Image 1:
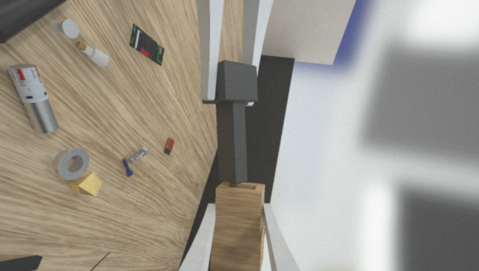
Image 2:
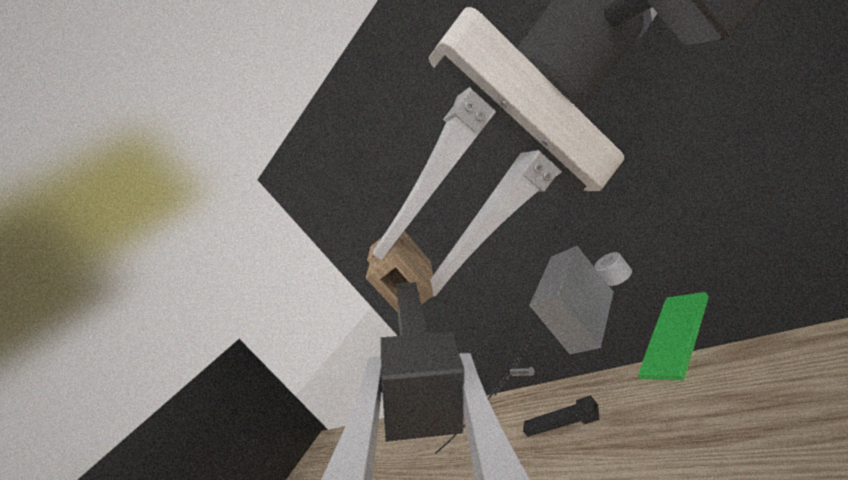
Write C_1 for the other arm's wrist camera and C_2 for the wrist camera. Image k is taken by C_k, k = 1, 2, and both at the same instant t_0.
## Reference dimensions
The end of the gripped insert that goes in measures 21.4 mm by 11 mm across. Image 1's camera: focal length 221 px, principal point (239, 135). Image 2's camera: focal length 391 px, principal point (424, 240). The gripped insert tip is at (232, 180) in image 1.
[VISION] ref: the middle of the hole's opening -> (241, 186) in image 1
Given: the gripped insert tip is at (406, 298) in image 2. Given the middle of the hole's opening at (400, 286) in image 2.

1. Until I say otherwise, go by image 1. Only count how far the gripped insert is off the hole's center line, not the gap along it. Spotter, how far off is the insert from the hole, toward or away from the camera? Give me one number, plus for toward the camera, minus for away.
-2.4 mm
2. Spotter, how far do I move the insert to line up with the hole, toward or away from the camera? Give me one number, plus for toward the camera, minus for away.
+2.4 mm
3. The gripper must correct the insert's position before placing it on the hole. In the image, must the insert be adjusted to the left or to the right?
To the right
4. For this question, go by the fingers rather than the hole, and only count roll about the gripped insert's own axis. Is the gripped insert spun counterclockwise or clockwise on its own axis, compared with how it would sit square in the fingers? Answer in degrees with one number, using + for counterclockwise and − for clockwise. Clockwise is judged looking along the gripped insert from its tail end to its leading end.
-0.2
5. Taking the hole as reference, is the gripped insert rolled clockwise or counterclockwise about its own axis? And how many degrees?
37.5° clockwise
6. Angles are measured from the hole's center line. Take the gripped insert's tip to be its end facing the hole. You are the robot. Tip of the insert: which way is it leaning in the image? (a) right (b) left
a
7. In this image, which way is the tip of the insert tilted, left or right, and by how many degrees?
Right, 4.6 degrees
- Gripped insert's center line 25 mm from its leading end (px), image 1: (231, 148)
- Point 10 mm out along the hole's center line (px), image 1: (242, 173)
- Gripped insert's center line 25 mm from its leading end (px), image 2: (410, 321)
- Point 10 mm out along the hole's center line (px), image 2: (399, 293)
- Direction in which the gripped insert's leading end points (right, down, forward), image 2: [-0.11, -0.32, 0.94]
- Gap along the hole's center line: 3.2 mm
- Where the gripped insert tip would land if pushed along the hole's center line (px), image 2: (406, 296)
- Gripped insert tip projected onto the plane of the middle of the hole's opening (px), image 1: (232, 184)
